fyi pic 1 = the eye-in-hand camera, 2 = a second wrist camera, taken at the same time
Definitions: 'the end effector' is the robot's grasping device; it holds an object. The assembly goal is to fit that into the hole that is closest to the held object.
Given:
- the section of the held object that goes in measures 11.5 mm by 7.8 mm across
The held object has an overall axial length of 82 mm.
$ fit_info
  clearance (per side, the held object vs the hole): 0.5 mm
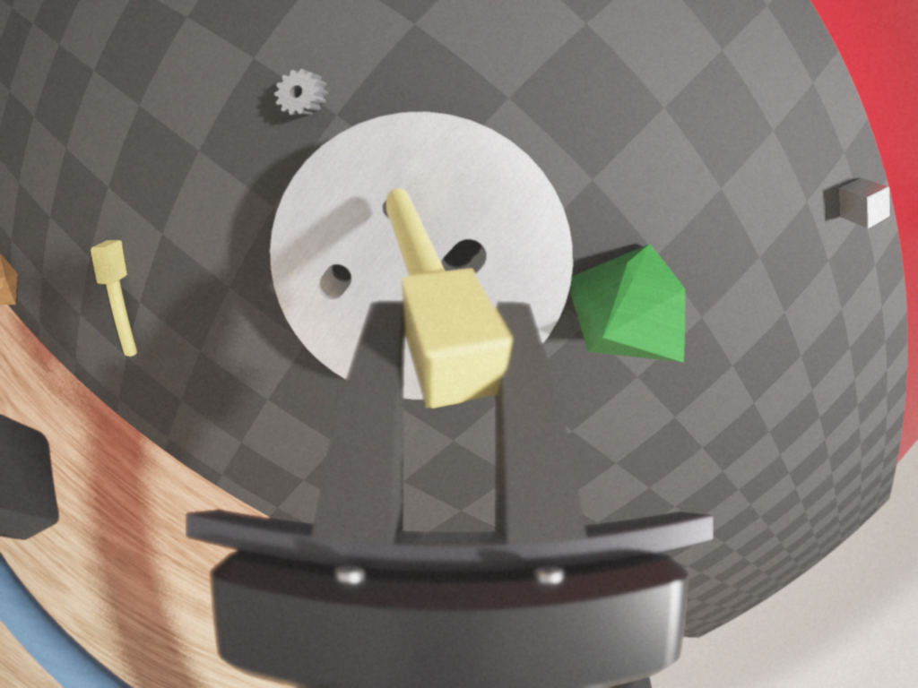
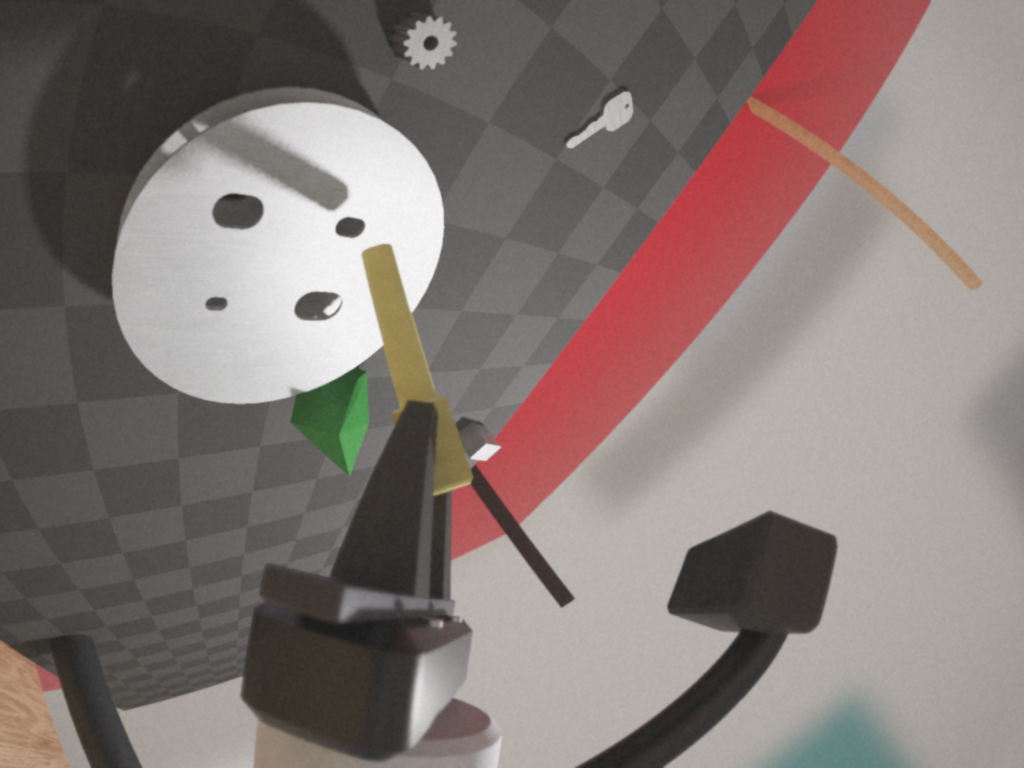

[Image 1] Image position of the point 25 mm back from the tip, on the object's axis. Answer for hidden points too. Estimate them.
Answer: (410, 235)
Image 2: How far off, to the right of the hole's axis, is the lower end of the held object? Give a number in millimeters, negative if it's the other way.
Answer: 2.7
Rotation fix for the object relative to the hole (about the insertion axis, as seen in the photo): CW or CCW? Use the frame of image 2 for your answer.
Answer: CW
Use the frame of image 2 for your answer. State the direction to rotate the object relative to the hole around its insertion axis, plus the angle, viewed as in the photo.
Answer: clockwise, 41°
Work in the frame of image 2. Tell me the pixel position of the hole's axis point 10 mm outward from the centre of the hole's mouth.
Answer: (360, 241)
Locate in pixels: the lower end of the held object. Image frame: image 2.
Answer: (376, 251)
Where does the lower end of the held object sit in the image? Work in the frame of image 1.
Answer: (397, 203)
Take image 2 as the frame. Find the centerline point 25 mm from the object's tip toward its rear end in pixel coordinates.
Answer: (393, 314)
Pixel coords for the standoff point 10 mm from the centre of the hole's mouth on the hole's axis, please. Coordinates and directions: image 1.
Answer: (391, 210)
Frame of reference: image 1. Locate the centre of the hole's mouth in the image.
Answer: (395, 205)
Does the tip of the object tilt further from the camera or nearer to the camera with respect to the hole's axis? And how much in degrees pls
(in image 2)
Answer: 13° nearer
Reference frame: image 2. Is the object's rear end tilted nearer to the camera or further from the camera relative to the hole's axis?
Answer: further
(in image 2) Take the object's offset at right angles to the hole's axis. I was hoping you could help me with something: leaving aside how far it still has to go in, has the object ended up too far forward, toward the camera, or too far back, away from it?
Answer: back
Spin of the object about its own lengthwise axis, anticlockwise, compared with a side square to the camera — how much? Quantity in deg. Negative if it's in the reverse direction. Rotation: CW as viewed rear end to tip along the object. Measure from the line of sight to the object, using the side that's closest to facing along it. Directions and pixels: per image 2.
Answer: 2
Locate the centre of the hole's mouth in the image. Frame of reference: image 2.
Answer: (350, 227)
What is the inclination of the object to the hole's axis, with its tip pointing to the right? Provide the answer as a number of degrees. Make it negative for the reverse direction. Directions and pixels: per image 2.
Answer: 18
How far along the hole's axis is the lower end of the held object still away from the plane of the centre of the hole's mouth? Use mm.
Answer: 15.2 mm
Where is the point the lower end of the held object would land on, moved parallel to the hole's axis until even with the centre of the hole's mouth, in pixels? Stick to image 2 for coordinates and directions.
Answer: (361, 229)
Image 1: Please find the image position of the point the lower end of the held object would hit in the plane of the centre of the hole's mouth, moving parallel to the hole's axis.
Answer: (402, 197)
